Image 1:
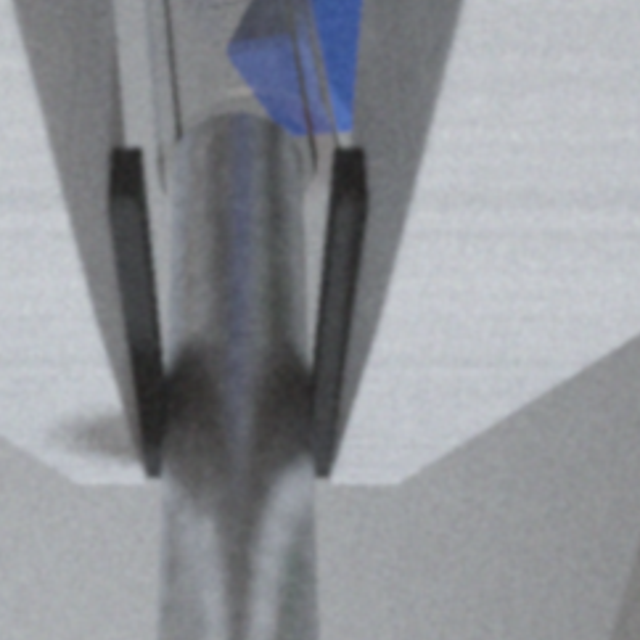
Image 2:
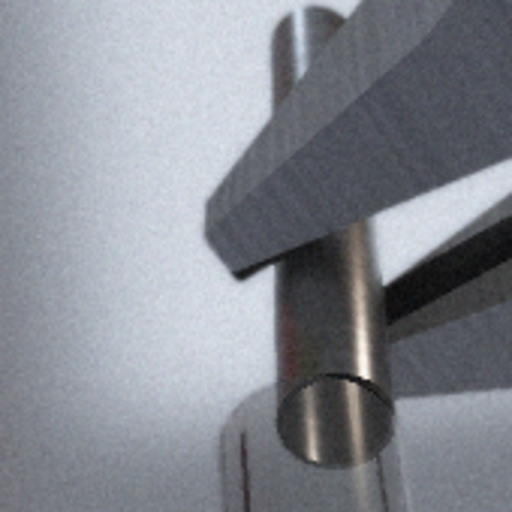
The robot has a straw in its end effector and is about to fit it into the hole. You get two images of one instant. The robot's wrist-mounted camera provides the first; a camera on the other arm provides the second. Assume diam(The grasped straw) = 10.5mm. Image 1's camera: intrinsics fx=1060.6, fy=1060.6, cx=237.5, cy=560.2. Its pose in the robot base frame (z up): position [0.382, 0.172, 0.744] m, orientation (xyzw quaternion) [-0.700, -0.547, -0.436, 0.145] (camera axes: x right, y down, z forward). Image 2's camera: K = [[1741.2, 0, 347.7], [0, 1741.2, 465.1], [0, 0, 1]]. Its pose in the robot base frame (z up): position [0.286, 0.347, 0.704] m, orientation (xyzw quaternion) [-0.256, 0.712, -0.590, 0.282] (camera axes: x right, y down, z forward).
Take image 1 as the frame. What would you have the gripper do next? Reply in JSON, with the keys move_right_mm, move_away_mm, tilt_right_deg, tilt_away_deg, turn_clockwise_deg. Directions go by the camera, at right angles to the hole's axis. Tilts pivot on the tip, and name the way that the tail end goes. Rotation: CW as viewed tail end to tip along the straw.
{"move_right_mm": 0.8, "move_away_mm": 2.4, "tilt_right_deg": 5, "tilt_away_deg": 0, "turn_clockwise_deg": 0}
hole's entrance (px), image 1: (248, 168)
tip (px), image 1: (238, 165)
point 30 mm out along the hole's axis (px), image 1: (289, 473)
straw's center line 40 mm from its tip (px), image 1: (238, 619)
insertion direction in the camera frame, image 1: [-0.09, -0.89, 0.44]
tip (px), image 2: (336, 422)
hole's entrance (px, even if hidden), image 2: (308, 442)
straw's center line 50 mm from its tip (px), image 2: (319, 145)
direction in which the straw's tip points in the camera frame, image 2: [0.04, 0.62, -0.78]
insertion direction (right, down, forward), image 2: [0.09, 0.68, -0.73]
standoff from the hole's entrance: 2.1 mm
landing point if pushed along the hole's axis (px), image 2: (338, 438)
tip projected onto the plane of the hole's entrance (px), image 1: (235, 146)
